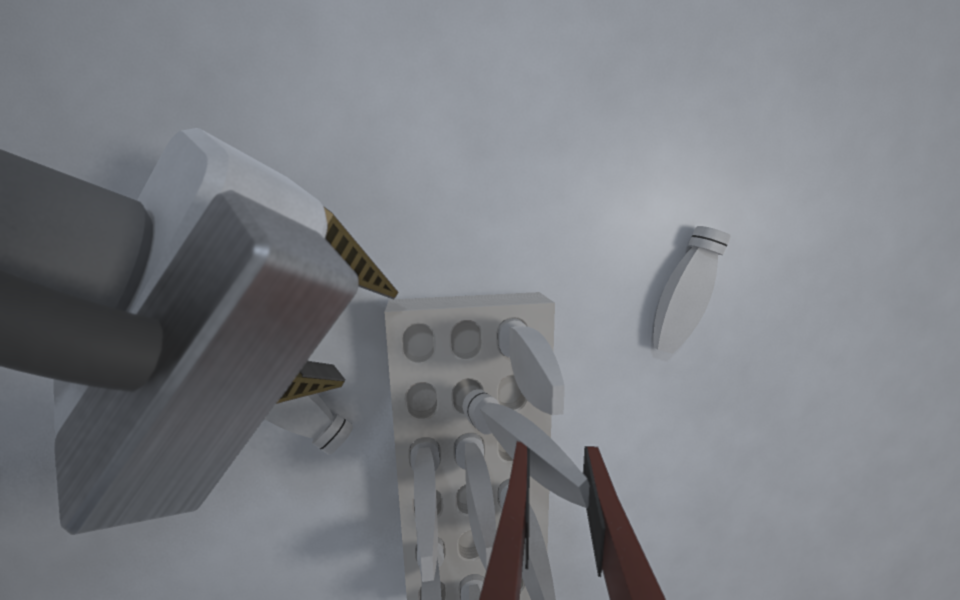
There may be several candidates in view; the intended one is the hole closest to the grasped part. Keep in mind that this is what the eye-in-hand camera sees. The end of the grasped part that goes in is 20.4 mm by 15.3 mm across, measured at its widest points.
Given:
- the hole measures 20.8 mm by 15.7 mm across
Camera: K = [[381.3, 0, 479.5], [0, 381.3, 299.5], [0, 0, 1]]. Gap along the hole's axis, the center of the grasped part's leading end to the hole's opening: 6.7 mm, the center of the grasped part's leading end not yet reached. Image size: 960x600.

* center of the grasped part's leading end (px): x=476, y=406
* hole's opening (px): x=467, y=397
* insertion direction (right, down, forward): [-0.15, -0.23, 0.96]
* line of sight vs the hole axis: 28°
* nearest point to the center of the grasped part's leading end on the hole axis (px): x=469, y=403
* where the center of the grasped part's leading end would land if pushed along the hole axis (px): x=474, y=400

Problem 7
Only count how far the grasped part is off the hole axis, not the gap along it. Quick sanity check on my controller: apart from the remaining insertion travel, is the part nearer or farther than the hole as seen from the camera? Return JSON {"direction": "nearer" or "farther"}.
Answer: {"direction": "farther"}

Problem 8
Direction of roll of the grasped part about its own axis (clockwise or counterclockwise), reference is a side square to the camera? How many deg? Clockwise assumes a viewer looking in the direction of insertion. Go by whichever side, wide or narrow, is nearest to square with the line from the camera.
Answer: clockwise, 21°

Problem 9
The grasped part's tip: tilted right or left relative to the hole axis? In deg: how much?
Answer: left, 22°

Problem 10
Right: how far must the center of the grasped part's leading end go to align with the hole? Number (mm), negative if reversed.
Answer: -3.2

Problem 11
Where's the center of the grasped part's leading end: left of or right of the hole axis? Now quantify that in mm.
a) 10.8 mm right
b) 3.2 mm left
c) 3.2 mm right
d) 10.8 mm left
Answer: c

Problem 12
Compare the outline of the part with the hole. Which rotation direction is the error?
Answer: Counterclockwise

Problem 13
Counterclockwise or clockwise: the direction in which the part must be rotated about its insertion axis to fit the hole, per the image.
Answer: clockwise

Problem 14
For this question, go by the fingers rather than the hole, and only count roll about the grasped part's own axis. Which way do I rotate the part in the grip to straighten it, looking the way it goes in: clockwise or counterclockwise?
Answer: clockwise

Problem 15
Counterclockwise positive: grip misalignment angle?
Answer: +24°
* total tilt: 22°
